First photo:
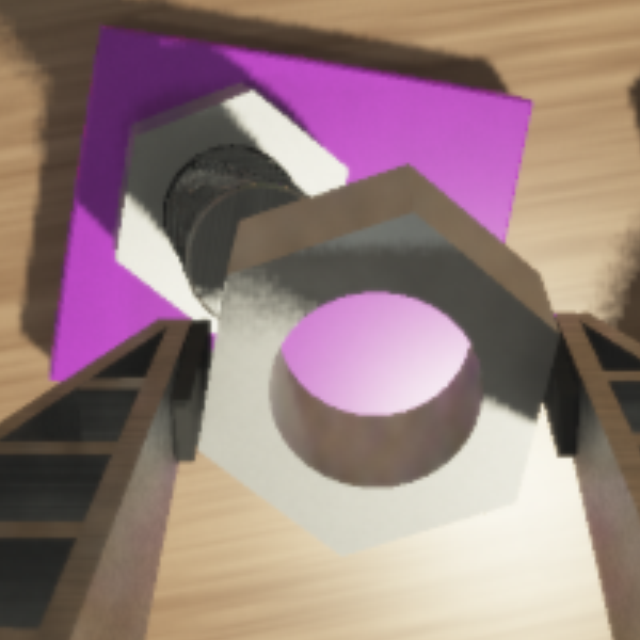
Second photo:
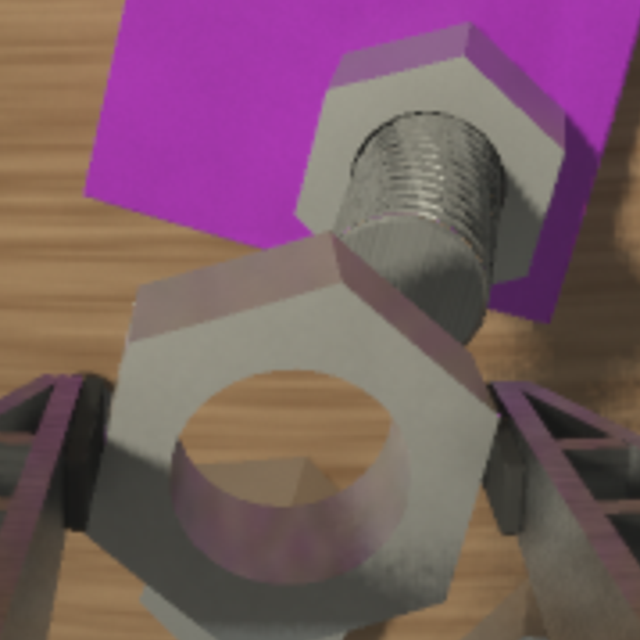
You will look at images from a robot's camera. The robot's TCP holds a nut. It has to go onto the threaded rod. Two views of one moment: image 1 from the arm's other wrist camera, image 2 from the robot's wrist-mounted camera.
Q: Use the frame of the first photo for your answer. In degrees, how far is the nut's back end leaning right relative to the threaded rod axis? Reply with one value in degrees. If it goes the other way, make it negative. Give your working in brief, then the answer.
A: Leading end at [374, 327]
10 mm back along its center line: [375, 364]
If it were straight, that would be at [394, 350]
The difference has a component of 18.5 px left
At about 9.79 px/mm, that's 18.5 / 9.79 = 1.9 mm
Its back end leans asin(1.9 / 10) = 11° that way, so its leading end points right
Answer: -11
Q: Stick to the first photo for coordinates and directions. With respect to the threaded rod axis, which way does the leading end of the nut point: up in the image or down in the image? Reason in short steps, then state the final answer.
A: Leading end at [374, 327]
10 mm back along its center line: [375, 364]
If it were straight, that would be at [394, 350]
The difference has a component of 13.4 px down in the image
At about 9.64 px/mm, that's 13.4 / 9.64 = 1.4 mm
Its back end leans asin(1.4 / 10) = 8° that way, so its leading end points up in the image
Answer: Up
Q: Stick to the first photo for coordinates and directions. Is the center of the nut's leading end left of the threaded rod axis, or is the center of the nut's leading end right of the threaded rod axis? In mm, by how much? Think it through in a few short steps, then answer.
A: Leading end at [374, 327], threaded rod at [261, 258]
Gap along the axis ≈ 32.0 mm
Pushed straight on, it lands at [325, 267]
Its miss has a component of 63.7 px right
Scale that way ≈ 7.84 px/mm
Offset = 63.7 / 7.84 = 8.1 mm
Answer: 8.1 mm right
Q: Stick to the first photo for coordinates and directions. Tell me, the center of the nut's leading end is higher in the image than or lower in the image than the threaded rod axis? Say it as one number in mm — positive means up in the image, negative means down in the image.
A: -1.5
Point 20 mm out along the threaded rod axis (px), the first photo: [283, 292]
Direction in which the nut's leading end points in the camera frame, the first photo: [0.00, -0.40, 0.92]
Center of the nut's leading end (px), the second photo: [284, 409]
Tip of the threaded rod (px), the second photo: [402, 294]
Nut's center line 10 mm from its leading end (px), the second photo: [287, 449]
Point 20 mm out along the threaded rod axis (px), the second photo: [382, 375]
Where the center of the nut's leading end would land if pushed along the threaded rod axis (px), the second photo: [330, 276]
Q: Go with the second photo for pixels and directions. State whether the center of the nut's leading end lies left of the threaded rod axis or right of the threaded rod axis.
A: Left
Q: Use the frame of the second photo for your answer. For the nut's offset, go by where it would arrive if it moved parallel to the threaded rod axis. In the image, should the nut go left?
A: No
